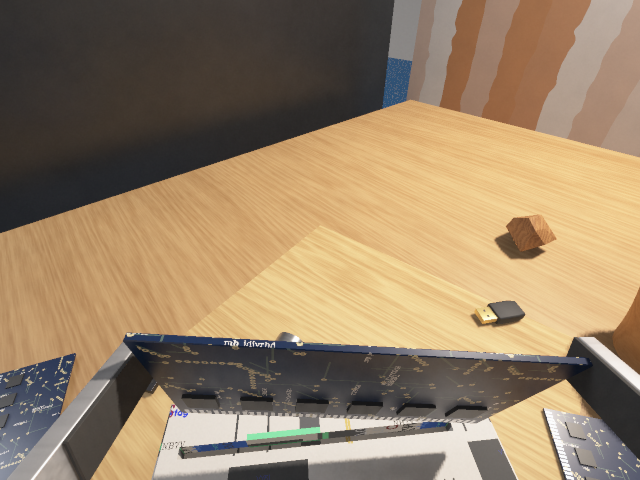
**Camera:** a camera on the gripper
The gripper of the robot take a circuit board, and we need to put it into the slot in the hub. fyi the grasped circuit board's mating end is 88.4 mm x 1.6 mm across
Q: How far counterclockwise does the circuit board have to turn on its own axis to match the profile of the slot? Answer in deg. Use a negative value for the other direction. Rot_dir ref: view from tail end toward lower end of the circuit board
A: 5
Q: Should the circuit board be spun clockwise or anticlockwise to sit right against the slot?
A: anticlockwise
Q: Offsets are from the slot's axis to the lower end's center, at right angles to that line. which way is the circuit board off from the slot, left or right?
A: right
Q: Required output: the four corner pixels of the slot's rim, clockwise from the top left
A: [180, 447], [448, 419], [452, 430], [178, 459]
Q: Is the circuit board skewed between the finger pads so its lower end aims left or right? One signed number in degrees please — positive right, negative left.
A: -6
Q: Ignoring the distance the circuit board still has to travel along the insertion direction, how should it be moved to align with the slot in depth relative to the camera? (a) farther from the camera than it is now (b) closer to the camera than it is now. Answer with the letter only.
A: b
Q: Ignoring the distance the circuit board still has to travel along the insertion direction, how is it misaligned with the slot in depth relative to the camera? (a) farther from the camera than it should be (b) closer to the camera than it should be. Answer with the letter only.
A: a
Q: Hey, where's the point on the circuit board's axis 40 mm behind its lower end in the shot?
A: [362, 365]
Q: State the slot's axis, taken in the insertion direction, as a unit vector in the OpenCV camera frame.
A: [0.01, 0.77, 0.64]
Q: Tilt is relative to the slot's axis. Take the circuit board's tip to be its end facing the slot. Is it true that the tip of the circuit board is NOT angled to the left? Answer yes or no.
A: no
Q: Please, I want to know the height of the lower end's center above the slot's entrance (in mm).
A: 15.8 mm
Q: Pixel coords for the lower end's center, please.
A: [334, 415]
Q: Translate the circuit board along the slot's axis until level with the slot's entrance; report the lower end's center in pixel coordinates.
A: [333, 435]
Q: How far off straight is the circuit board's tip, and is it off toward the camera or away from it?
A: 8°, away from the camera
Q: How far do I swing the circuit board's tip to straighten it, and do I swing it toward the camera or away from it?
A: 8°, toward the camera
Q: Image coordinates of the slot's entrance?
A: [318, 438]
